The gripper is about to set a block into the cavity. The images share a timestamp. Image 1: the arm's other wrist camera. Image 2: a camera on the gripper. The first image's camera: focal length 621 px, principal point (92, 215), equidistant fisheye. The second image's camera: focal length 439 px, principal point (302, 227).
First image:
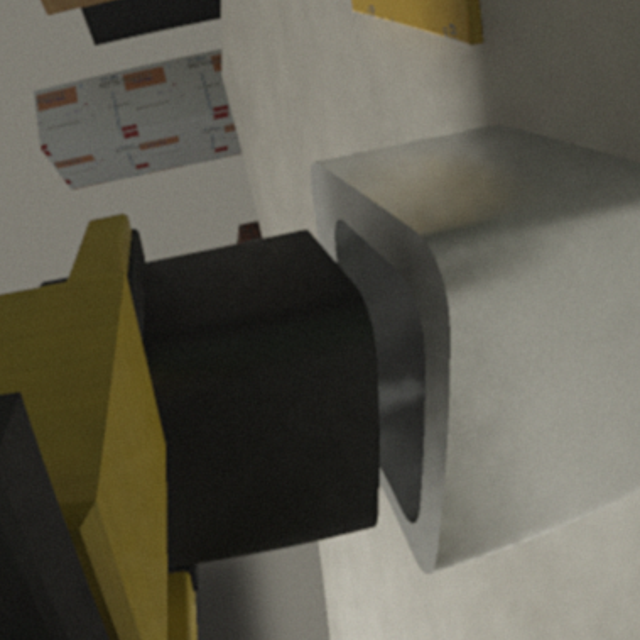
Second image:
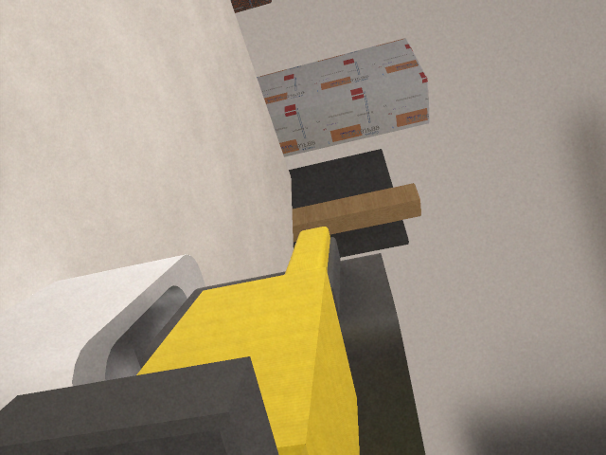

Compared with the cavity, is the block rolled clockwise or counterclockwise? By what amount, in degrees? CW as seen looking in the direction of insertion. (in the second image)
0°
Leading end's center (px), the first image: (341, 371)
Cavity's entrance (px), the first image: (377, 365)
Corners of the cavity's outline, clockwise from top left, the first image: (330, 208), (423, 295), (417, 544), (348, 404)
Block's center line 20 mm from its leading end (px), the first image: (249, 392)
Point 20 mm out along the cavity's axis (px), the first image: (287, 386)
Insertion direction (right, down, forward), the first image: [0.97, -0.20, -0.14]
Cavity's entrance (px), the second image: (174, 392)
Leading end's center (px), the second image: (200, 393)
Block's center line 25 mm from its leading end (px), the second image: (280, 380)
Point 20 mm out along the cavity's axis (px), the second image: (237, 382)
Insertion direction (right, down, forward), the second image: [-0.97, 0.20, 0.14]
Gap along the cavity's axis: 8.3 mm
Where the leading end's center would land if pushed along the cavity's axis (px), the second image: (174, 397)
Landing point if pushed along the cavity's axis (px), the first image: (378, 362)
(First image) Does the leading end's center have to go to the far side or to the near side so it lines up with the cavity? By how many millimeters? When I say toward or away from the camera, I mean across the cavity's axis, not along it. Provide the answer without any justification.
1.2 mm to the far side
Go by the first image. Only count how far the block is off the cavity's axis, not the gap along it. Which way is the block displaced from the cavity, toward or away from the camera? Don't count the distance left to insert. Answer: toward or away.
toward
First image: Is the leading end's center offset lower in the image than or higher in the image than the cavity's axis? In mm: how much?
0.4 mm higher
